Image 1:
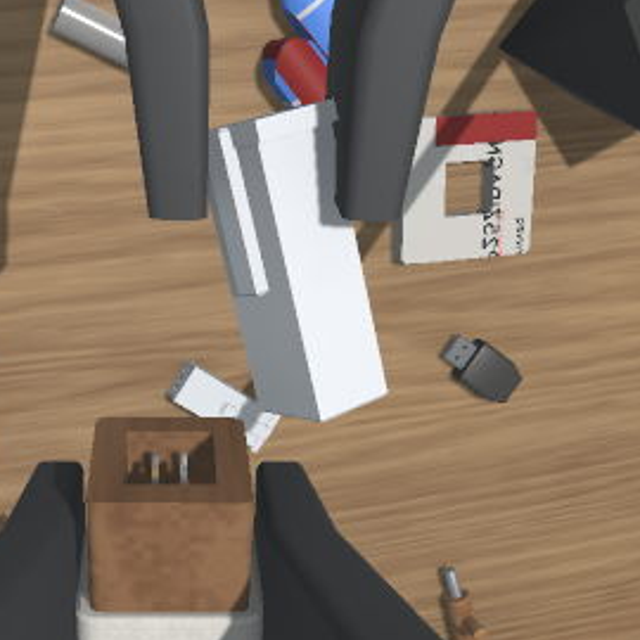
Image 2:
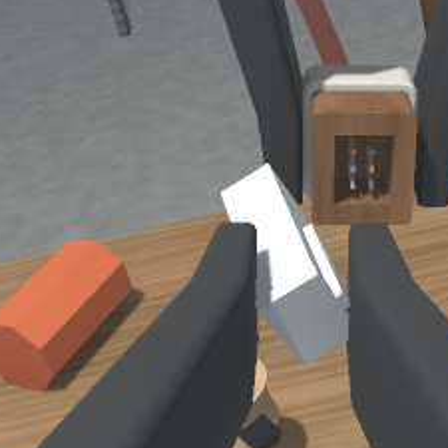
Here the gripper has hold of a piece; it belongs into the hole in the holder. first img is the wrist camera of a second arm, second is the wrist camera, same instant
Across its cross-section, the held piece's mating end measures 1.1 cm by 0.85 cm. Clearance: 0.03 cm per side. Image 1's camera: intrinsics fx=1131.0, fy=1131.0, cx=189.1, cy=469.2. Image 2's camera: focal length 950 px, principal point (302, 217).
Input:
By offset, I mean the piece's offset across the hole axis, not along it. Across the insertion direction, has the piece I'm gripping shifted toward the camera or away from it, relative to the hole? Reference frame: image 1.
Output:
It has shifted away from the camera.

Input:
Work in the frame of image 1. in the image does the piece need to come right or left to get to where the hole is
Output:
left

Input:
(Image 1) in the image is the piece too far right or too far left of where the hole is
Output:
too far right

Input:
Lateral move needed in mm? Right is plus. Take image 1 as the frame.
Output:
-15.5 mm

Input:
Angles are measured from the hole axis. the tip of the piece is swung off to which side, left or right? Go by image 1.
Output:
right

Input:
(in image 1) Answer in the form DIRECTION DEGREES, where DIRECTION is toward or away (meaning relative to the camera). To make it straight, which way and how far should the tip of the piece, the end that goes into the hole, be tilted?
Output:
away 9.9
